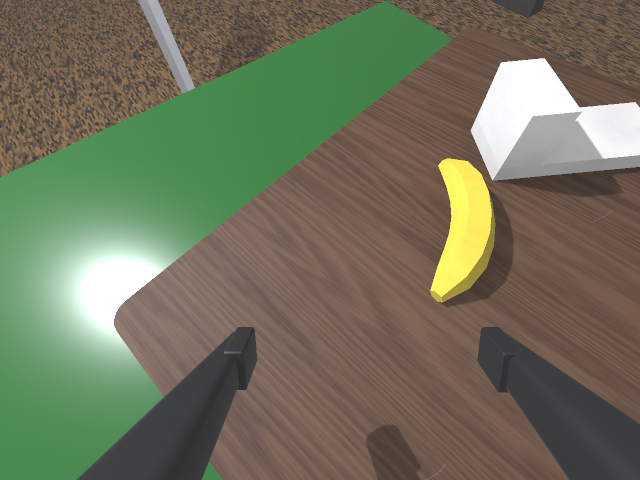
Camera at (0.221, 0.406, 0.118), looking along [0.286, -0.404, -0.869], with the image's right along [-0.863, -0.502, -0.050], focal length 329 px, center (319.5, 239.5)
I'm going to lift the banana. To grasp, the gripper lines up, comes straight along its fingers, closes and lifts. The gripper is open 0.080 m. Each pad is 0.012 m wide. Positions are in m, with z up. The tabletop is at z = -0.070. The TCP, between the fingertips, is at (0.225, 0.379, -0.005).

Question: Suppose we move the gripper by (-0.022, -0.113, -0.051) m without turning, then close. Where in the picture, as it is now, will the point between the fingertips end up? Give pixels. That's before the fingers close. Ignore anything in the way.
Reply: (473, 216)

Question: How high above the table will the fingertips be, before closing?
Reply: 0.015 m

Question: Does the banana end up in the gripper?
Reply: Yes
